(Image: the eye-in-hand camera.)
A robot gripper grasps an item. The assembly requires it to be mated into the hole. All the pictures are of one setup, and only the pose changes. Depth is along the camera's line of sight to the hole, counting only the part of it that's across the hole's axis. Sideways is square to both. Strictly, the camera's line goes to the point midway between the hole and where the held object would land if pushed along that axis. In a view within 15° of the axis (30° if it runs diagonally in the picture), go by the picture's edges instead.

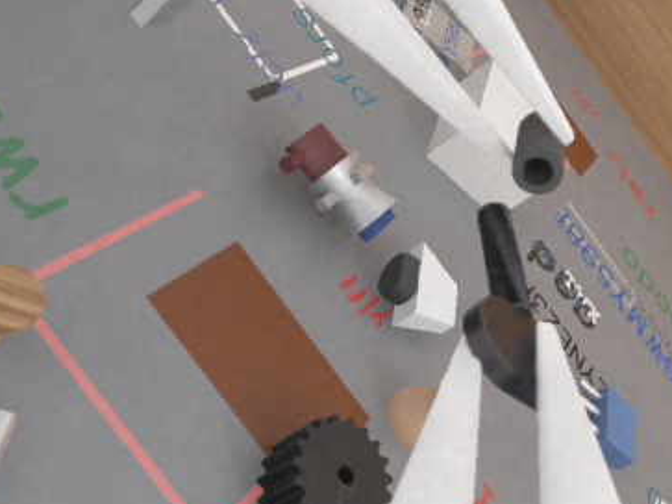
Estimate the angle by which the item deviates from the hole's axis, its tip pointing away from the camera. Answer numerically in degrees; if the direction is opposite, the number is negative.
-11
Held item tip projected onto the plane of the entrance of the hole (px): [502, 167]
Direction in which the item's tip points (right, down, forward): [-0.15, -0.61, 0.78]
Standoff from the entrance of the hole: 25.3 mm

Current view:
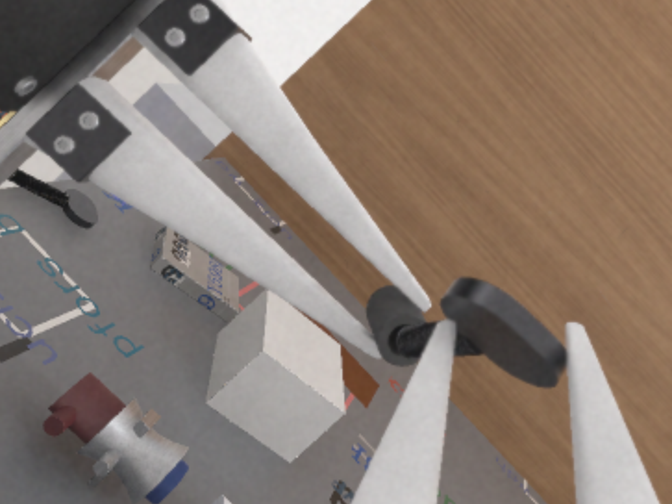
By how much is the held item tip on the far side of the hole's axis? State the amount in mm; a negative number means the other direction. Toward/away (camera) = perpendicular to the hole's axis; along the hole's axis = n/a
-3.1
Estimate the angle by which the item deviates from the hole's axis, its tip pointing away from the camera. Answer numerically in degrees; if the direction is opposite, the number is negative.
12
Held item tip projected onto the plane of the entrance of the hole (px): [404, 327]
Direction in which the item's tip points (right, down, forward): [-0.53, 0.20, 0.83]
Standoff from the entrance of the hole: 10.5 mm

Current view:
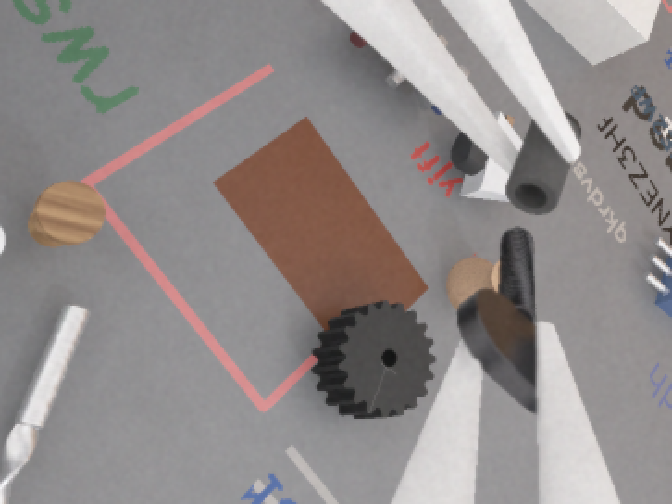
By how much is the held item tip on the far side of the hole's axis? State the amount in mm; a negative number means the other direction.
2.1
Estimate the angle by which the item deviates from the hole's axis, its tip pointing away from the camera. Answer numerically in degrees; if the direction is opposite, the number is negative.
22
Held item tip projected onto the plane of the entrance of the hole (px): [531, 202]
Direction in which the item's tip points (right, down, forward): [0.01, -0.43, 0.90]
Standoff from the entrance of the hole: 13.0 mm

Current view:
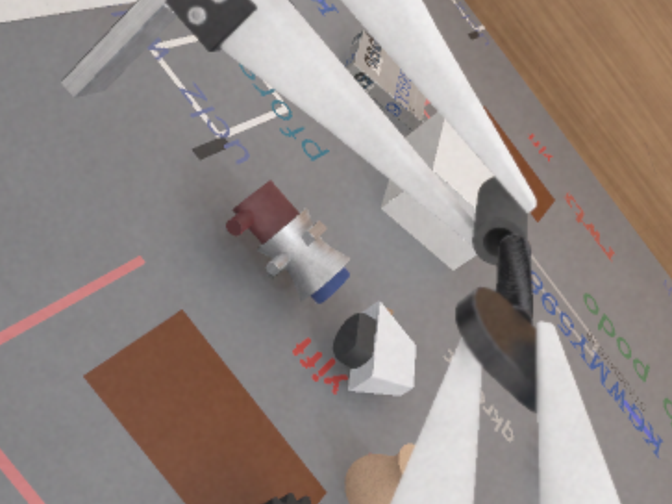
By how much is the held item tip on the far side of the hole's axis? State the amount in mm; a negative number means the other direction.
-2.3
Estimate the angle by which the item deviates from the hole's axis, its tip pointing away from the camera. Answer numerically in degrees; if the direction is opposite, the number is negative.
1
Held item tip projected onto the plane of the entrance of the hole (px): [514, 234]
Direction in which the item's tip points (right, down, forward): [0.01, -0.38, 0.92]
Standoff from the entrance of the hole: 7.1 mm

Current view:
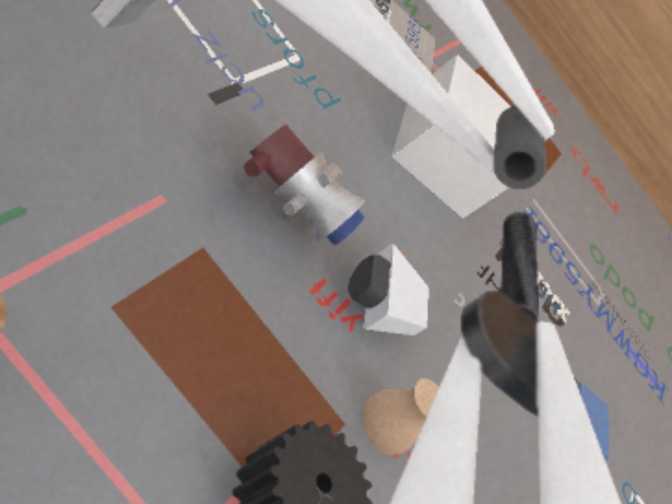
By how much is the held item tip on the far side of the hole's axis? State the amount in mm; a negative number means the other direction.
4.7
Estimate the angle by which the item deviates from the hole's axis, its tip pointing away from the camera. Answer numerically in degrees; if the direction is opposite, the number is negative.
-7
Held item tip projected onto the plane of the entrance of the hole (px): [519, 183]
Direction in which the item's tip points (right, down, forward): [0.01, -0.54, 0.84]
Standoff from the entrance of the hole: 21.9 mm

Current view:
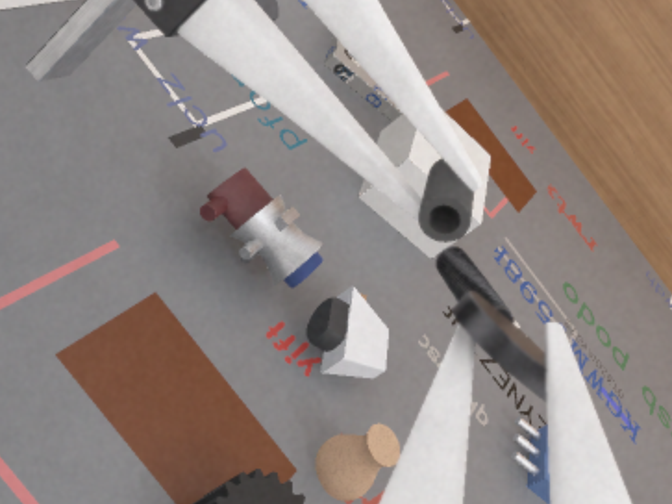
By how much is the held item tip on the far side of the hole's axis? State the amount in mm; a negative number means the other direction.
0.4
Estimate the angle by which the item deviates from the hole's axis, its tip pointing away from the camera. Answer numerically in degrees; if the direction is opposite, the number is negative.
8
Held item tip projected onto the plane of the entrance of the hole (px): [457, 223]
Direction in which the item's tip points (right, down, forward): [-0.34, -0.31, 0.89]
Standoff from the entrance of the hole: 19.6 mm

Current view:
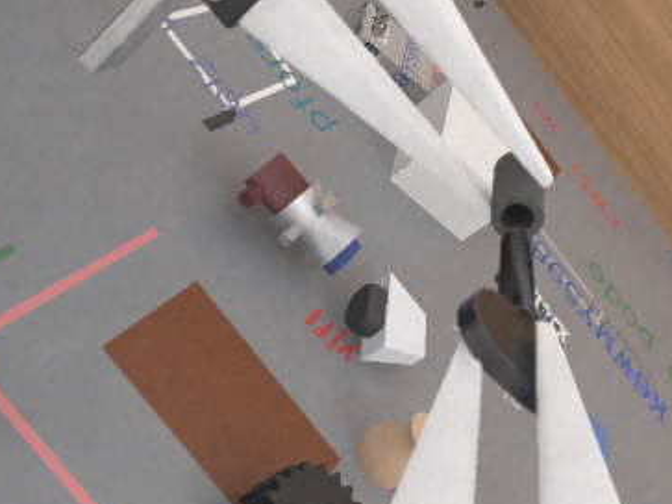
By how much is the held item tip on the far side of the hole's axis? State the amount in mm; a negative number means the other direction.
0.0
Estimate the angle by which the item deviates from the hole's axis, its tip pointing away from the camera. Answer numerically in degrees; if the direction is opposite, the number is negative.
0
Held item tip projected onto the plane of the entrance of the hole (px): [517, 218]
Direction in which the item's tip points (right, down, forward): [0.01, -0.43, 0.90]
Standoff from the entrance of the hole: 11.3 mm
